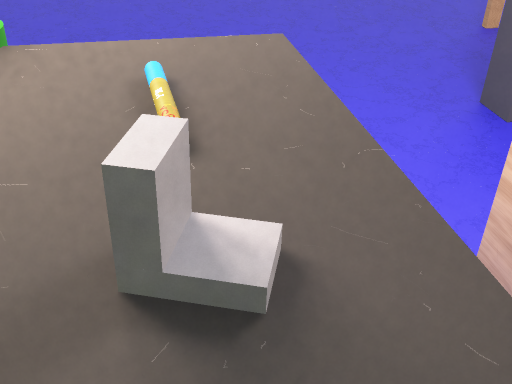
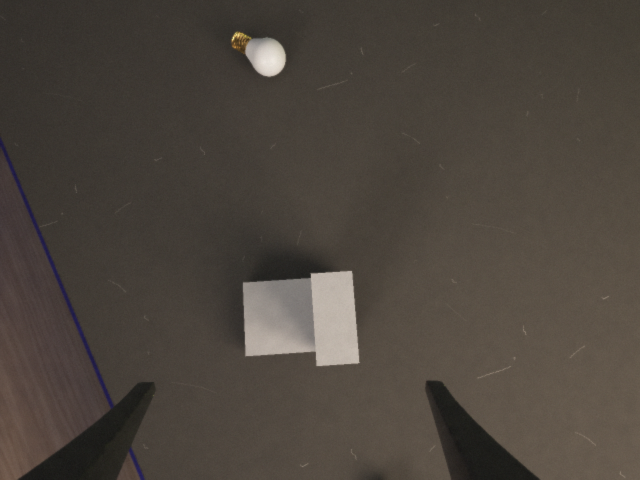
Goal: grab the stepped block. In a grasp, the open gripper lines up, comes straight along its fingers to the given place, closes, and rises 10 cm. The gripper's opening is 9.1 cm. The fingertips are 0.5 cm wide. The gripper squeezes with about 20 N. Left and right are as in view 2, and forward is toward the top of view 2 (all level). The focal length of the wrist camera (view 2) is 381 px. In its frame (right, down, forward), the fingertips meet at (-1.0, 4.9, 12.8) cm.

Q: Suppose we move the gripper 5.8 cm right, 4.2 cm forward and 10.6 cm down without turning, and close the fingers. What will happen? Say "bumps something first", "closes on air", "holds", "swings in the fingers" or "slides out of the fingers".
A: bumps something first

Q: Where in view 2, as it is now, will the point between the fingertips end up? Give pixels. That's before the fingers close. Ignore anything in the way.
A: (396, 276)

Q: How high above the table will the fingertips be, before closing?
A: 5.8 cm

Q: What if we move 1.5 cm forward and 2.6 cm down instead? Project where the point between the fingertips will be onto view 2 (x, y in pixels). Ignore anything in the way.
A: (295, 332)

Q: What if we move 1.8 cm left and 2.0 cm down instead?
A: (246, 373)

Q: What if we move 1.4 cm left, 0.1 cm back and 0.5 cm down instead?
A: (251, 383)

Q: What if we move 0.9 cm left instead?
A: (264, 385)

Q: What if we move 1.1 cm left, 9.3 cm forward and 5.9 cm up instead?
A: (222, 3)

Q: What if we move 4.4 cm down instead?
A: (297, 362)

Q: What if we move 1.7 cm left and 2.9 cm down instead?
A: (254, 369)

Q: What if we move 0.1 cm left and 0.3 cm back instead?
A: (288, 395)
